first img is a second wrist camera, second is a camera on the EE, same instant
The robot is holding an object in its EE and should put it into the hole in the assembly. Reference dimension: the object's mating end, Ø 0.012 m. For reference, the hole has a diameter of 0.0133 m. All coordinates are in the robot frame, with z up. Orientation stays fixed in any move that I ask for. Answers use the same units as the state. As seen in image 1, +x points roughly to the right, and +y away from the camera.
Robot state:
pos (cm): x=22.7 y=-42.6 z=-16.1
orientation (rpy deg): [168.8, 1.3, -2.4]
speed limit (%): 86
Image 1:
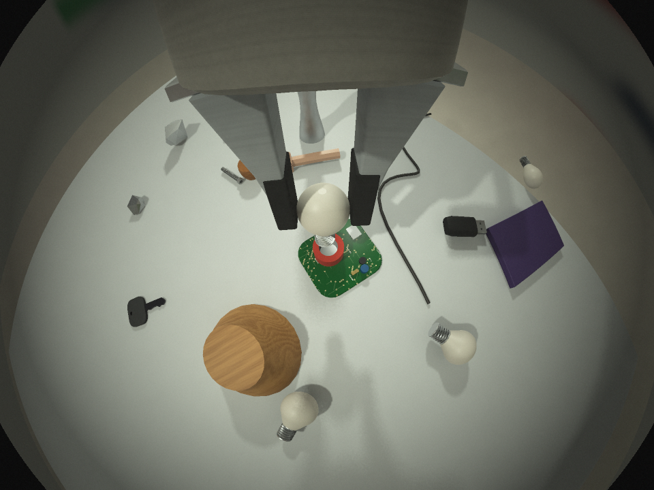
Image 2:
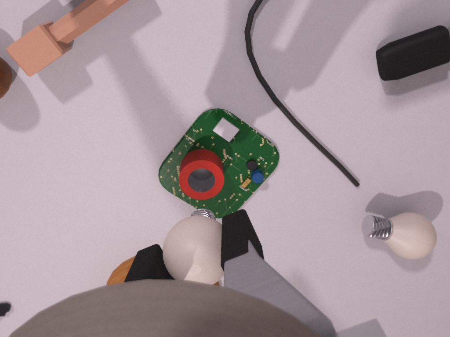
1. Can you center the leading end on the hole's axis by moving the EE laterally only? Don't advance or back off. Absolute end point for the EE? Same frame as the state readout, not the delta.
x=22.9 y=-42.2 z=-16.1
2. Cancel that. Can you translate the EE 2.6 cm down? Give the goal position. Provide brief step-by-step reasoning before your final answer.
Now at x=22.7 y=-42.6 z=-16.1
Move by x=0.0 y=0.0 z=-2.6
x: 22.7 + 0.0 = 22.7
y: -42.6 + 0.0 = -42.6
z: -16.1 - 2.6 = -18.7
Answer: x=22.7 y=-42.6 z=-18.7
